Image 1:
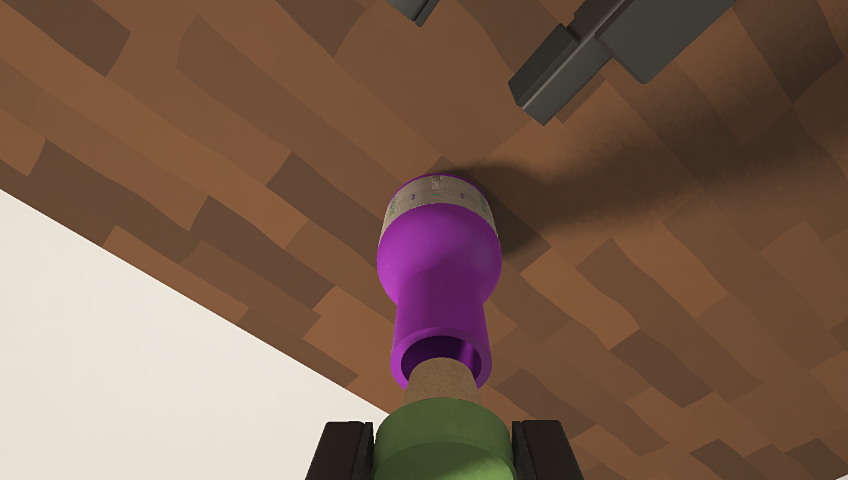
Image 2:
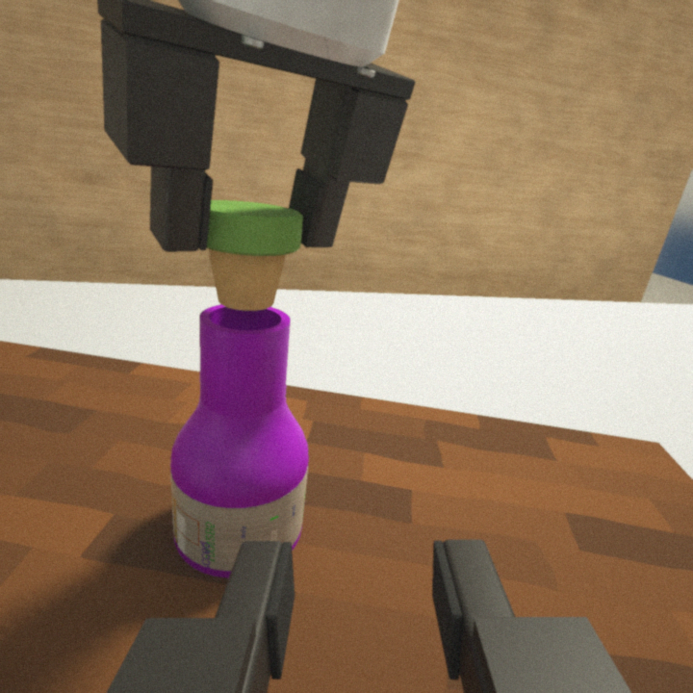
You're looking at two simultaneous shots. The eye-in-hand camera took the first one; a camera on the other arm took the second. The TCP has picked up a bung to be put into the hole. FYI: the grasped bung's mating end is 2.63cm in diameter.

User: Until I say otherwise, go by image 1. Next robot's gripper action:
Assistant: It's lined up and straight, so slide it straight in.
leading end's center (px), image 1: (441, 380)
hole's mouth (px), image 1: (441, 366)
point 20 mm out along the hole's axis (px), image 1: (442, 418)
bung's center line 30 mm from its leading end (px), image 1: (443, 472)
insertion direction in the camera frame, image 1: [0.01, -0.49, 0.87]
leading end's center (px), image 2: (246, 301)
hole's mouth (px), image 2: (245, 317)
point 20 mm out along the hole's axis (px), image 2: (247, 264)
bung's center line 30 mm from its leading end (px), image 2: (248, 218)
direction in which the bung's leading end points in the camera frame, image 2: [-0.12, 0.91, 0.39]
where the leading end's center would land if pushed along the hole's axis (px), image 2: (245, 317)
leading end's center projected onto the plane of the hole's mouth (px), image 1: (441, 366)
